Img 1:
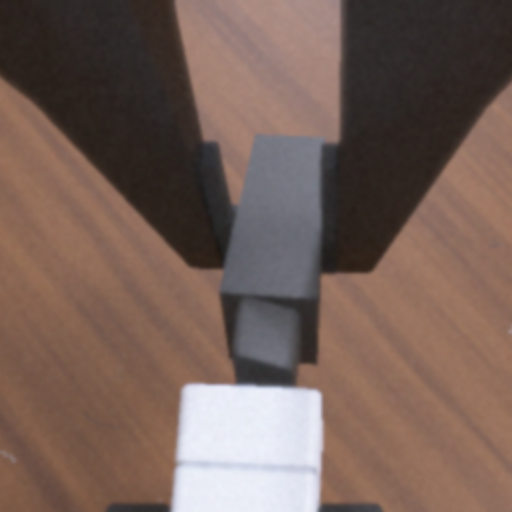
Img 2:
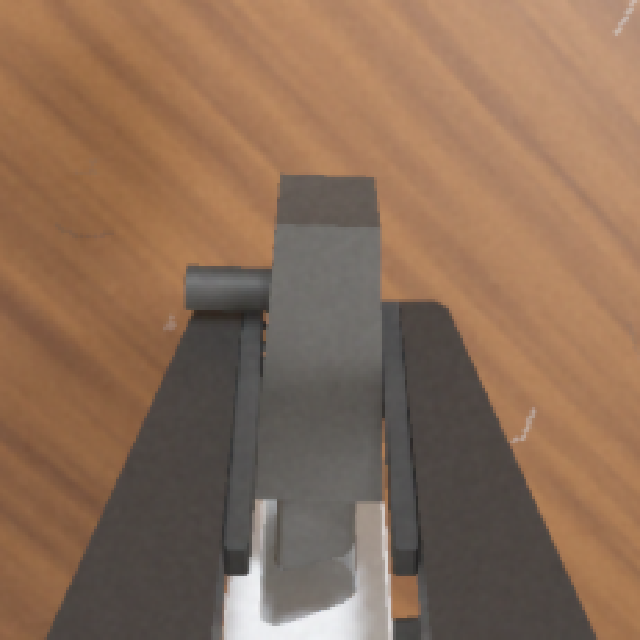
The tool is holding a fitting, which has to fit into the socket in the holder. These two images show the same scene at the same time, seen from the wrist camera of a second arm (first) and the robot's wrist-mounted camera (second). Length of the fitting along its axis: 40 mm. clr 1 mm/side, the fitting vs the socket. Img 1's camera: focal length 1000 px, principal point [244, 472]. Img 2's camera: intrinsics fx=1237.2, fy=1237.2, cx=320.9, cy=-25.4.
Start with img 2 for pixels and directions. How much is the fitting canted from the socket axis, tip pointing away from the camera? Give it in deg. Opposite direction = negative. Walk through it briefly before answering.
If it were straight, the fitting would be seen about 44° from end-on
It's seen about 54° from end-on
Its tail end leans 54 - 44 = 10° further from the camera, so its tip points nearer to the camera
So: -10

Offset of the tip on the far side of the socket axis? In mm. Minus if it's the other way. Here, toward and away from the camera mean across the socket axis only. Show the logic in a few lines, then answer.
Img 2: tip at [314, 522], socket at [308, 551]
Img 1: tip at [264, 385], socket at [257, 415]
Let g be the gap along the axis, d the offset away from img 2's camera, and s the offset to the right in img 2
s ≈ 0.7 mm
In img 2 it looks 3.0 mm out along the axis: 0.68 g + 0.74 d = 3.0
In img 1 it looks 4.3 mm out along the axis: 0.96 g - 0.27 d + 0.02 s = 4.3
Solving: g = 4.5 mm, d = 0.0 mm
So: 0.0

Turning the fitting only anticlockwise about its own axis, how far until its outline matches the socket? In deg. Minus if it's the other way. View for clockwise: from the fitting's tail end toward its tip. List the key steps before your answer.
Across its tip, its midline runs from [278, 521] to [350, 523]
Matched to the socket, that would run from [278, 521] to [350, 523]
So it's rolled about 0°
So: 0
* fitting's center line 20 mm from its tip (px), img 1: [278, 269]
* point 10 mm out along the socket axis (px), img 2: [308, 485]
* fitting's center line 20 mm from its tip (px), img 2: [321, 363]
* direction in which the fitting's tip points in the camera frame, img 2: [-0.04, 0.98, 0.20]
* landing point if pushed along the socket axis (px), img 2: [314, 551]
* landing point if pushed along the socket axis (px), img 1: [262, 415]

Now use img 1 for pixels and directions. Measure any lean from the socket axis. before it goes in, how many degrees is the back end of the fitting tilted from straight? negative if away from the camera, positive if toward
-10°
